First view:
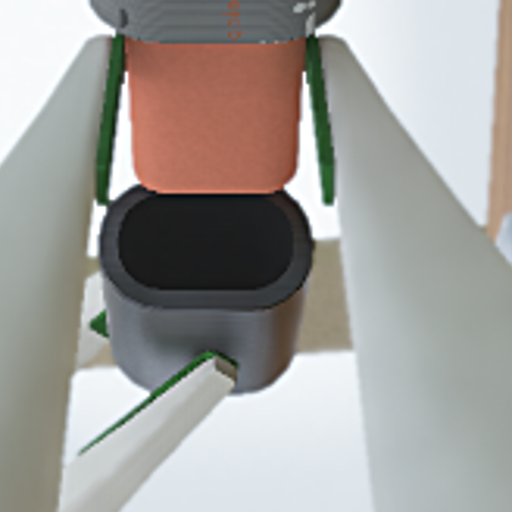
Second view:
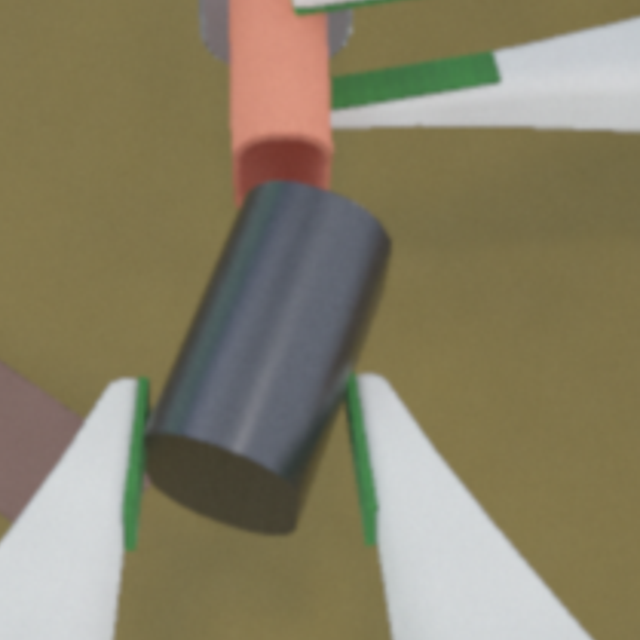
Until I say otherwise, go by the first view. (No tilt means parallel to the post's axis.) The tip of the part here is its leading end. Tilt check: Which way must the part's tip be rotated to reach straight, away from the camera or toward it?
The tip must be rotated 21.4° away from the camera.
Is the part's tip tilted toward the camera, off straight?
Yes.
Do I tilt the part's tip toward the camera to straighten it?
No.
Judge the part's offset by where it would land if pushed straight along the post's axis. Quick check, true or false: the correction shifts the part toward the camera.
False
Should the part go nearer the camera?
No
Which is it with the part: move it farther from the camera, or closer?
Move it farther from the camera, 4 mm.
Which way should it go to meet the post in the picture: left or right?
Right
